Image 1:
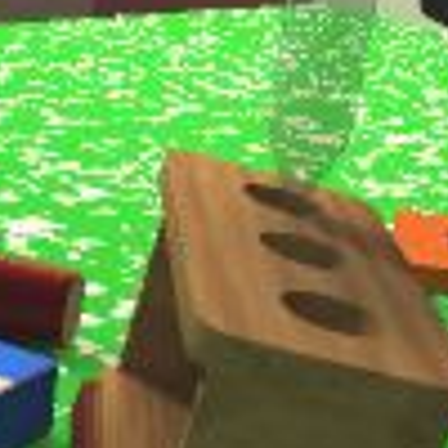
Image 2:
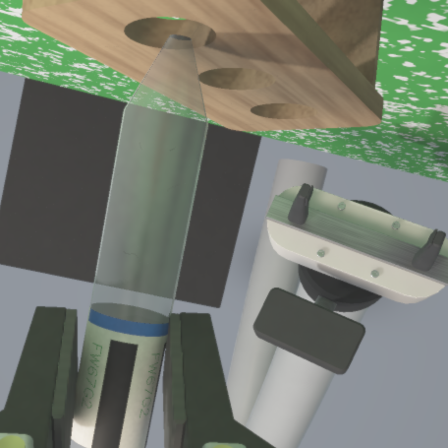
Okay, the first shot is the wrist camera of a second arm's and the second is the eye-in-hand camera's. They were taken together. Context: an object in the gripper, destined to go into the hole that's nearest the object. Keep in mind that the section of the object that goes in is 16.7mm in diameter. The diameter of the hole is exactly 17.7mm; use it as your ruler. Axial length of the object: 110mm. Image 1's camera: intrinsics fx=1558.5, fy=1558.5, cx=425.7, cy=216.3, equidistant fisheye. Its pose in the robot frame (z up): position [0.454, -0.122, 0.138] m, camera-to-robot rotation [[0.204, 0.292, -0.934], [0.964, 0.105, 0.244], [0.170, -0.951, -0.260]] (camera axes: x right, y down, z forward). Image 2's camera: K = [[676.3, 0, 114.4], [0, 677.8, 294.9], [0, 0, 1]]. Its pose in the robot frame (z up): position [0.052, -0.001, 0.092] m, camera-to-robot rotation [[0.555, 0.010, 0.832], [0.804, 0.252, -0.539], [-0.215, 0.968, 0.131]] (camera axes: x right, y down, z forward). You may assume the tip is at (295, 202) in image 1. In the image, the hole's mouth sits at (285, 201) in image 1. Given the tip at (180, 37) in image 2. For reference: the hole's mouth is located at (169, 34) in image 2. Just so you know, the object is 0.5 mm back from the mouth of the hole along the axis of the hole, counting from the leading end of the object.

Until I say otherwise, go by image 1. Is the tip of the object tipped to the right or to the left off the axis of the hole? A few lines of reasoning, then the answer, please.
Tip at (295, 202)
30 mm back along its center line: (322, 54)
If it were straight, that would be at (343, 57)
The difference has a component of 20.8 px to the left
At about 5.27 px/mm, that's 20.8 / 5.27 = 3.9 mm
Its back end leans asin(3.9 / 30) = 7° that way, so its tip points to the right
=> Right
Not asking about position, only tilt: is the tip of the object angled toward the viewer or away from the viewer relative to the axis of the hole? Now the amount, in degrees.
Away, 5°
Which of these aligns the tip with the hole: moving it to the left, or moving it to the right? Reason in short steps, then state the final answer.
Tip at (295, 202), hole at (285, 201)
Gap along the axis ≈ 0.5 mm
Pushed straight in, it lands at (294, 205)
Its miss has a component of 10.0 px to the right
Scale that way ≈ 5.14 px/mm
Offset = 10.0 / 5.14 = 1.9 mm
=> Left
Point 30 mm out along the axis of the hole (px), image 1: (333, 55)
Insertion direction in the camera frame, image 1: [-0.32, 0.92, 0.22]
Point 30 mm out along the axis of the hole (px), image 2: (156, 191)
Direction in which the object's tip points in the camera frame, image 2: [0.17, -0.97, -0.17]
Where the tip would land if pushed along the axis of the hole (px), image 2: (180, 35)
